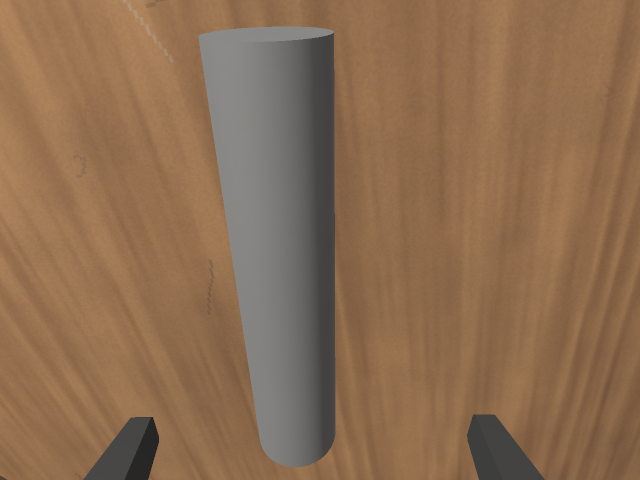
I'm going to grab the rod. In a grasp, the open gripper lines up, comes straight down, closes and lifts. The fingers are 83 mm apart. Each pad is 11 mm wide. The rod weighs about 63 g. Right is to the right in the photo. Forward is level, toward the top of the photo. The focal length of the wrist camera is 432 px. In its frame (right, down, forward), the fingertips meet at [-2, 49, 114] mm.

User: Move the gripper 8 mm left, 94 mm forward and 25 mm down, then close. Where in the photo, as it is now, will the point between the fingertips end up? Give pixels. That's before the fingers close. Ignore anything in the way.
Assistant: [268, 19]

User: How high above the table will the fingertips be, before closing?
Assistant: 11 mm

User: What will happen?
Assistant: It's held firmly, and lifts cleanly.
